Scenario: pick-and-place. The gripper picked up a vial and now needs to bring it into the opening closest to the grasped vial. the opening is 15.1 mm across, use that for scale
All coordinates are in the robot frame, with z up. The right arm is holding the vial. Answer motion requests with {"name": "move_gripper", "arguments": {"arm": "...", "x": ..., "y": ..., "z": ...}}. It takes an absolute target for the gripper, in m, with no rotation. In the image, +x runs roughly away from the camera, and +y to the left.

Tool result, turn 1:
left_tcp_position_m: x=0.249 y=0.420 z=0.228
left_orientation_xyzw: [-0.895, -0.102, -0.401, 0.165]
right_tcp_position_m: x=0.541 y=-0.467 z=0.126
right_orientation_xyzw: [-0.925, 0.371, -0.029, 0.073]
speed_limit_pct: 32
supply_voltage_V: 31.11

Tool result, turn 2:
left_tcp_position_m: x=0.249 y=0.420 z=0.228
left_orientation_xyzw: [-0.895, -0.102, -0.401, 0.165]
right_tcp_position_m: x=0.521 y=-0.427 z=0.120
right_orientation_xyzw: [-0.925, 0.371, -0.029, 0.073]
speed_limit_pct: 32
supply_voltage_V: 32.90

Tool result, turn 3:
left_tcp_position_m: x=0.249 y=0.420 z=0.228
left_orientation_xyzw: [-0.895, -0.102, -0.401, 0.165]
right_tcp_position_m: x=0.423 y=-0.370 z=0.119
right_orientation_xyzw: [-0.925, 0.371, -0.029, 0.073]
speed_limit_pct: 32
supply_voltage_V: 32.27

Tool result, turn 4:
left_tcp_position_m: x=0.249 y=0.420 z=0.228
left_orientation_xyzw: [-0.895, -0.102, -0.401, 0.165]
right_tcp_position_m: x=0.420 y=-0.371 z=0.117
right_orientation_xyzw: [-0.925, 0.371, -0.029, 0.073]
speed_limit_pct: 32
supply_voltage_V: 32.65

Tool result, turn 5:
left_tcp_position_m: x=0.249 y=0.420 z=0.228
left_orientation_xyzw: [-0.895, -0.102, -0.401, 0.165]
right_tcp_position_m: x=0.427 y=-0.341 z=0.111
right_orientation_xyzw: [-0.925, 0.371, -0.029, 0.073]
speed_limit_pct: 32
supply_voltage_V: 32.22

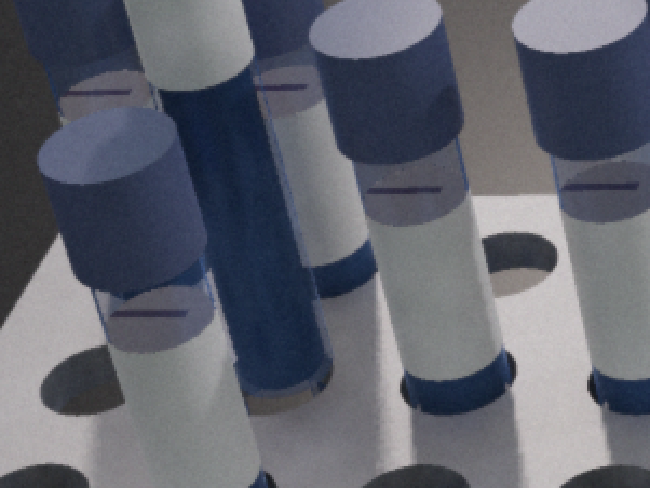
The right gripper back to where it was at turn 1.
{"name": "move_gripper", "arguments": {"arm": "right", "x": 0.541, "y": -0.467, "z": 0.126}}
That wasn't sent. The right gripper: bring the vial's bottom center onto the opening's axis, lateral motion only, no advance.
{"name": "move_gripper", "arguments": {"arm": "right", "x": 0.427, "y": -0.339, "z": 0.111}}
